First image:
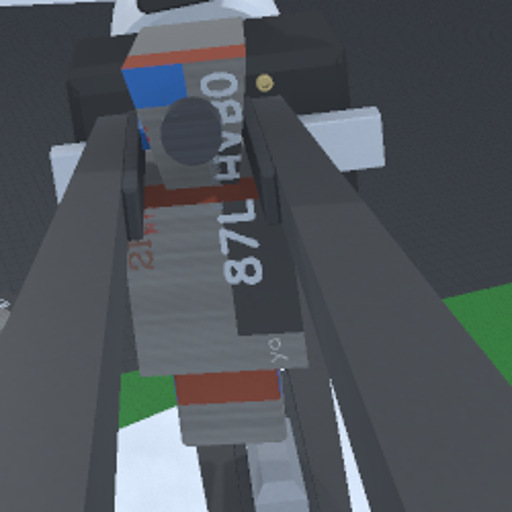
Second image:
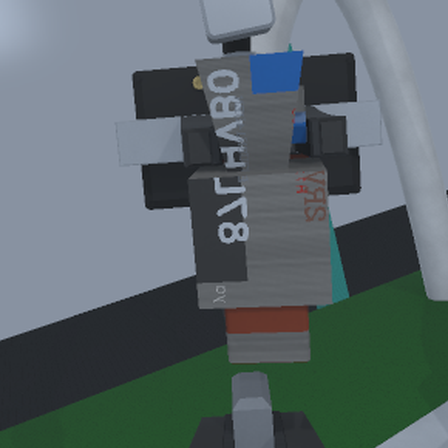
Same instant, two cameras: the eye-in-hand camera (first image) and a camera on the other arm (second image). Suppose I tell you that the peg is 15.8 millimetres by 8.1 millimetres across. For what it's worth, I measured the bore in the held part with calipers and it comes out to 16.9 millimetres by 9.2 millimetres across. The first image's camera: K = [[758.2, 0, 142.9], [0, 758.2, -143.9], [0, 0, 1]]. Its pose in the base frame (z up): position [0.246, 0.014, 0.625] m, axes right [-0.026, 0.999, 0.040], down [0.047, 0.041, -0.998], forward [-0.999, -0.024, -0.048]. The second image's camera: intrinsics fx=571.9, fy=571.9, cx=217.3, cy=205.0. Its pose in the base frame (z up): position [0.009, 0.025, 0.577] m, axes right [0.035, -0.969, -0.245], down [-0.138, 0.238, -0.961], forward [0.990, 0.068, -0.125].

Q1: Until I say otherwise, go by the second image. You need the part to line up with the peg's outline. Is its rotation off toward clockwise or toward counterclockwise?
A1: It's off toward clockwise.

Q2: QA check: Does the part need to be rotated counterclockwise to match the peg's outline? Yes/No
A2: Yes

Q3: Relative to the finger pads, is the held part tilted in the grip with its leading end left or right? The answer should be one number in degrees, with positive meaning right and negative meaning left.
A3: 0

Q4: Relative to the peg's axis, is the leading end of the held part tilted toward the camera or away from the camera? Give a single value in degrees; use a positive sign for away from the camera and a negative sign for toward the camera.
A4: 3

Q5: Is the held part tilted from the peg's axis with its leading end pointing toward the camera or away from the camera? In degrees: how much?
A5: Away, 3 degrees

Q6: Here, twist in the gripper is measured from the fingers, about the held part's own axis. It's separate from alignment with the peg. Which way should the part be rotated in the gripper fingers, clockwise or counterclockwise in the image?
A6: Counterclockwise

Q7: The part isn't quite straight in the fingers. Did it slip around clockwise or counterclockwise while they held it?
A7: It slipped around clockwise, 5 degrees.
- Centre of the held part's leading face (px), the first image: [233, 390]
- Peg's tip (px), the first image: [272, 448]
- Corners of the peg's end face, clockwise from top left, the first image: [252, 420], [279, 417], [293, 479], [263, 483]
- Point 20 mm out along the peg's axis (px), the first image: [256, 331]
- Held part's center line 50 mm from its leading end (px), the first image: [193, 86]
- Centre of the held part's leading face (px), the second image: [270, 337]
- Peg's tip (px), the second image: [250, 384]
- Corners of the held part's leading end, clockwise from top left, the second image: [237, 317], [305, 315], [311, 362], [228, 364]
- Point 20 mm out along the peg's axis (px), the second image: [243, 294]
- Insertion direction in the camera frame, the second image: [0.08, 0.99, 0.13]
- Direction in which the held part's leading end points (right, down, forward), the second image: [0.08, 0.98, 0.19]
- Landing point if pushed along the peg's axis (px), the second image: [273, 383]
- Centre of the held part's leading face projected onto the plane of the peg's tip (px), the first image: [241, 450]
